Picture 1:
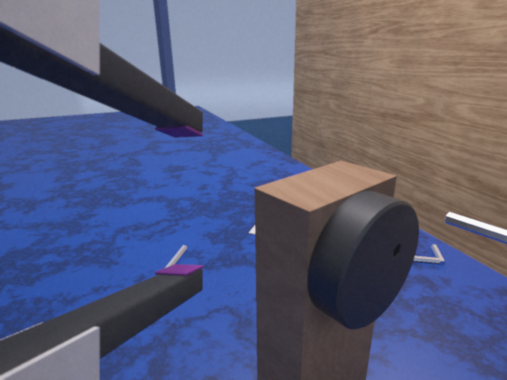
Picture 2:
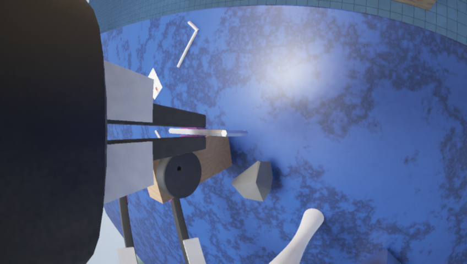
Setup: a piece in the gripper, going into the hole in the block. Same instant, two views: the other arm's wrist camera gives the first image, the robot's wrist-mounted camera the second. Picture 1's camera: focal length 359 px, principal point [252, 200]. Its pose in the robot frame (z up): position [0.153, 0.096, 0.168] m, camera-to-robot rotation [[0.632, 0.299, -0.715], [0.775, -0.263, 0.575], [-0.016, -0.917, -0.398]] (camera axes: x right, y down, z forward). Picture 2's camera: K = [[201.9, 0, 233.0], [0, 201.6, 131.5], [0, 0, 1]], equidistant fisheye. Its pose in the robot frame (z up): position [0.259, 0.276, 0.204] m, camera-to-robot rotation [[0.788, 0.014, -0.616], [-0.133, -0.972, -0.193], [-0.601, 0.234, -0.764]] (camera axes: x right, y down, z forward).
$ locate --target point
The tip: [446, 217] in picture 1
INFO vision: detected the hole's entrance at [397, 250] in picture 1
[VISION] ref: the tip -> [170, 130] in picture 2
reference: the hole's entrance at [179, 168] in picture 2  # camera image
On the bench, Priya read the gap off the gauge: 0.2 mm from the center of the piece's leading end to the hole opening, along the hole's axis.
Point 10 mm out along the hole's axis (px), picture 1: [423, 261]
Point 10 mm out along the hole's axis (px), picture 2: [185, 170]
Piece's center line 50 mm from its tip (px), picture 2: [207, 132]
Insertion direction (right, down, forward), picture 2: [-0.79, -0.01, 0.62]
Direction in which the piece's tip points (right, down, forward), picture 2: [-0.79, -0.03, 0.61]
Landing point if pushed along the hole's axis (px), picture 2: [170, 130]
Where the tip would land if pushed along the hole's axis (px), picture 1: [446, 217]
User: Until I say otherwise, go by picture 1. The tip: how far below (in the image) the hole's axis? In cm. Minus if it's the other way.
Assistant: -1.9
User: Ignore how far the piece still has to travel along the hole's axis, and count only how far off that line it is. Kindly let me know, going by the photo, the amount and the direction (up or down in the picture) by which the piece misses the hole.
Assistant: Up, 19 mm
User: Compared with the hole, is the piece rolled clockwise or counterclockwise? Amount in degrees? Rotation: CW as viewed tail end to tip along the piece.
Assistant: Can't tell exactly from this view: somewhere between 32.0 deg clockwise and 9.0 deg counterclockwise. A closer look or another angle would help.
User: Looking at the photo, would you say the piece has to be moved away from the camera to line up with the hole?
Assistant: No
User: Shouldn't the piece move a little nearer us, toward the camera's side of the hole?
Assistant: Yes
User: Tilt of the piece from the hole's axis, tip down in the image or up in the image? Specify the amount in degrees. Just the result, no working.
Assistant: Up, 0.4 deg
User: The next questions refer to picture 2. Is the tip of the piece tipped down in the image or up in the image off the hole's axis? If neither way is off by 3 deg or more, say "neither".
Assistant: neither
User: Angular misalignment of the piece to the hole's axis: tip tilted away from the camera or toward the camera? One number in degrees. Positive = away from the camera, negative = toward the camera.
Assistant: -0.3
